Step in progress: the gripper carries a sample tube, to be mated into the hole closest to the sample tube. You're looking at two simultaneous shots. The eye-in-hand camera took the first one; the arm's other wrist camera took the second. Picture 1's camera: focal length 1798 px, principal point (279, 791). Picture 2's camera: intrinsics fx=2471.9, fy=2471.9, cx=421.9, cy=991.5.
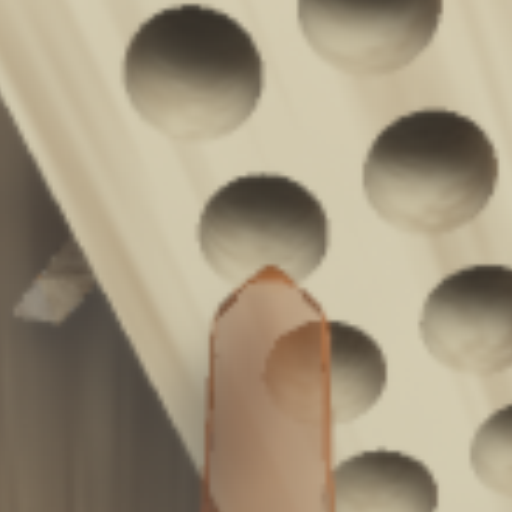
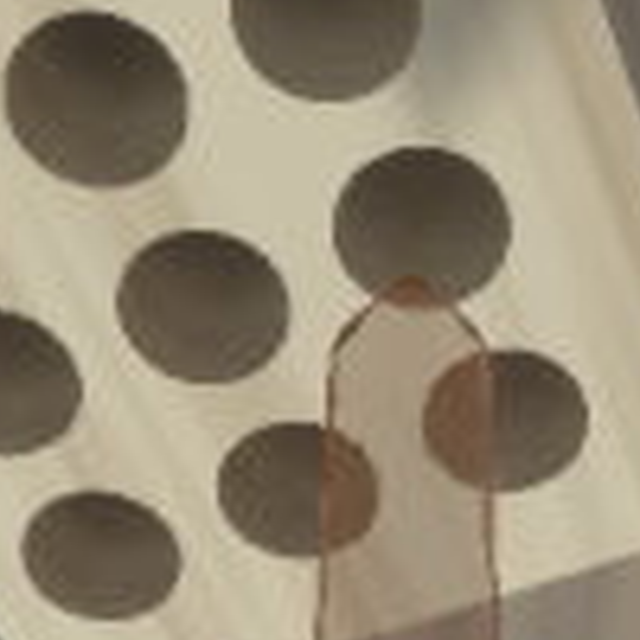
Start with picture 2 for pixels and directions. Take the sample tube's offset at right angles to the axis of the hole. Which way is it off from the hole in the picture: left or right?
Left

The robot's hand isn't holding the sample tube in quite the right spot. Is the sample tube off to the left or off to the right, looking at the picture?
It's off to the left.
